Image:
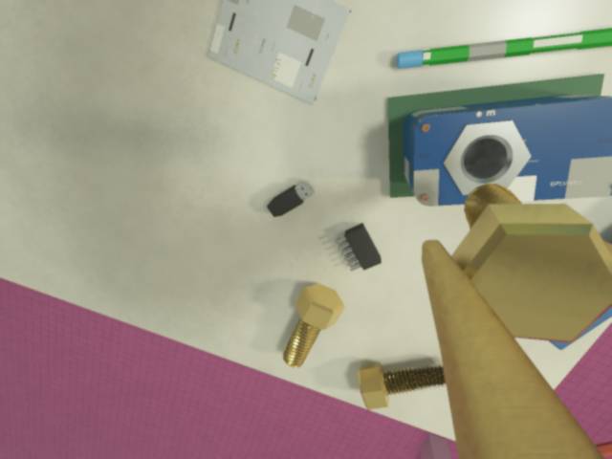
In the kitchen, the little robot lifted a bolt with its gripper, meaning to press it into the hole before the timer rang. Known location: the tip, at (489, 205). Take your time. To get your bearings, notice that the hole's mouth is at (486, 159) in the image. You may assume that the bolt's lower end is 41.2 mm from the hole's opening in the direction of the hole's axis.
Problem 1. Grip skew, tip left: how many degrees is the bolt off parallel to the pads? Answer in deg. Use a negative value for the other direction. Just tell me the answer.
-14
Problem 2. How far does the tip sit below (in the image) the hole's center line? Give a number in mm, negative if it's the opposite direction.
11.8
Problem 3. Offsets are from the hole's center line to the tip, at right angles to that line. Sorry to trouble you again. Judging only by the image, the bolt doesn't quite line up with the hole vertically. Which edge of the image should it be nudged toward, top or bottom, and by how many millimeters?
Top, 11.8 mm
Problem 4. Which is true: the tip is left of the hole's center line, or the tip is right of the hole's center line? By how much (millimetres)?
Left, 9.5 mm
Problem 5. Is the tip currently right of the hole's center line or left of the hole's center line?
Left
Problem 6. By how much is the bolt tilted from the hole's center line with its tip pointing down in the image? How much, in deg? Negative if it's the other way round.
1
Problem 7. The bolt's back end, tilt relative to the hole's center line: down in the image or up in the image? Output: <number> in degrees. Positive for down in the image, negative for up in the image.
-1
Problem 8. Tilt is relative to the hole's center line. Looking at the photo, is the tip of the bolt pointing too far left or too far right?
It's pointing too far right.
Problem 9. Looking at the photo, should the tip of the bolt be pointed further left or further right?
It should be pointed further left.
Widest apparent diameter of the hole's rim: 46 px
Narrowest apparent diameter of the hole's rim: 39 px
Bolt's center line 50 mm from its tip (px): (518, 253)
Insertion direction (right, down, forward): [0.15, -0.37, 0.92]
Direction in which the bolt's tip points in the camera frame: [0.30, -0.34, 0.89]
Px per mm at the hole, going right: 2.1
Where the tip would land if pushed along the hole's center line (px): (462, 181)
